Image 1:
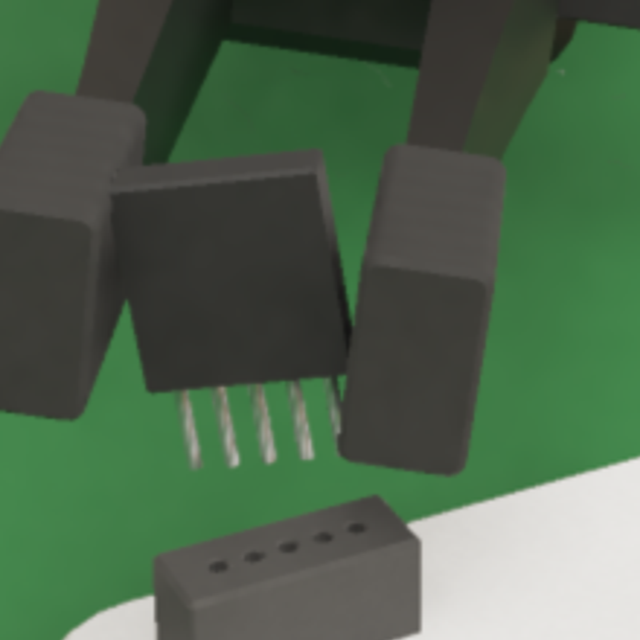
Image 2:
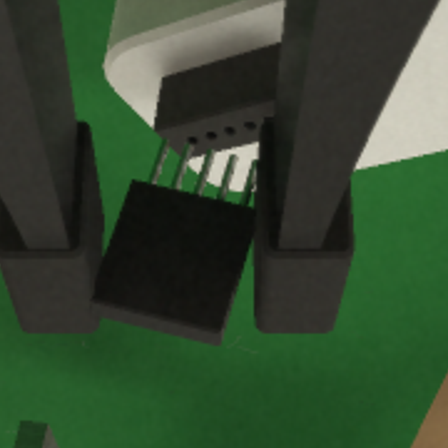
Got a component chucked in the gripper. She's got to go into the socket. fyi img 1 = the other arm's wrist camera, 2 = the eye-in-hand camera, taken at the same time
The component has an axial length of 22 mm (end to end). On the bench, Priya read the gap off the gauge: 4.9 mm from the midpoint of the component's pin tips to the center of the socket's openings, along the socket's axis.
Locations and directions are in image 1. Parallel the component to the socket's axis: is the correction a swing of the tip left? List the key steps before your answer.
Tip at [269, 459]
20 mm back along its center line: [218, 192]
If it were straight, that would be at [263, 192]
The difference has a component of 45.5 px left
At about 15.61 px/mm, that's 45.5 / 15.61 = 2.9 mm
Its rear end leans asin(2.9 / 20) = 8° that way, so its tip points right
So: yes
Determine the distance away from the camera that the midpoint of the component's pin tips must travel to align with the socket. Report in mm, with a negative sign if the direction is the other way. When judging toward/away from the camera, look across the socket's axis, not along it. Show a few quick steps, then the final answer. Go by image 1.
Image 1: tip at [269, 459], socket at [288, 545]
Image 2: tip at [211, 151], socket at [229, 131]
Let g be the gap along the axis, d the offset away from image 1's camera, and s the offset to the right in image 1
s ≈ -1.2 mm
In image 1 it looks 5.8 mm out along the axis: 0.84 g + 0.55 d = 5.8
In image 2 it looks 2.4 mm out along the axis: 0.81 g - 0.57 d - 0.11 s = 2.4
Solving: g = 4.9 mm, d = 3.0 mm
So: -3.0
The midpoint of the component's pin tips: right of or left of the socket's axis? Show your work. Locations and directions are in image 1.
Tip at [269, 459], socket at [288, 545]
Gap along the axis ≈ 4.9 mm
Pushed straight in, it lands at [270, 521]
Its miss has a component of 17.2 px left
Scale that way ≈ 14.82 px/mm
Offset = 17.2 / 14.82 = 1.2 mm
So: left
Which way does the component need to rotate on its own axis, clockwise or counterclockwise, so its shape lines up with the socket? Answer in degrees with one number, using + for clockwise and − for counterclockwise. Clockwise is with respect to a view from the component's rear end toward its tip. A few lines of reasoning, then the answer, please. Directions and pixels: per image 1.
Across its tip, its midline runs from [188, 466] to [350, 452]
Matched to the socket, that would run from [193, 488] to [342, 431]
So it's rolled about 31° clockwise
So: -31
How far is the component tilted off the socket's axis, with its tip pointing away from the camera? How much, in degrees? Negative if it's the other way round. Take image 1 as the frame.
-2
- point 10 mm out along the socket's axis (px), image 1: [285, 416]
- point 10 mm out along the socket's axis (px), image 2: [219, 206]
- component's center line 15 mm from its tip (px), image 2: [173, 267]
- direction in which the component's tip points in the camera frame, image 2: [0.27, -0.87, 0.42]
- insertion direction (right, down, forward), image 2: [0.12, -0.90, 0.43]
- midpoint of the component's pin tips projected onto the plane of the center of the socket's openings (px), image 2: [216, 114]
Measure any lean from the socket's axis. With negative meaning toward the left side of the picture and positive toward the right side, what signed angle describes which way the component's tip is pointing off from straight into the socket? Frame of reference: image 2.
+9°
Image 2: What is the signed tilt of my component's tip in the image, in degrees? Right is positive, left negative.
9°
